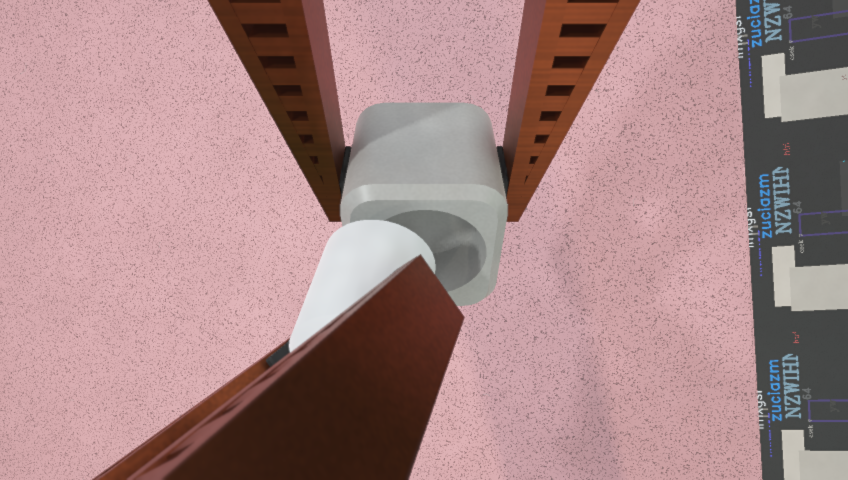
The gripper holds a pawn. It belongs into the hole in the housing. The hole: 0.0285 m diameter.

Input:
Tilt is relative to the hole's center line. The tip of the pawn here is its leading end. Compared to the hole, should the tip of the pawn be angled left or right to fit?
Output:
Left.
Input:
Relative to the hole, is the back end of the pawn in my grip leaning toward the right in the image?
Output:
No
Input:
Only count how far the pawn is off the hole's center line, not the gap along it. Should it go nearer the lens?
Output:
No
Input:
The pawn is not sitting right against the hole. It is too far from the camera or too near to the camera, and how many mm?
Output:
Too near to the camera, by 3.7 mm.
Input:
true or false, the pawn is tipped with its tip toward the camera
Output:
false
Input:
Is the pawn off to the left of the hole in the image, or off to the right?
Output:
It's off to the left.
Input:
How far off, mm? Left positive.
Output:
10.0 mm
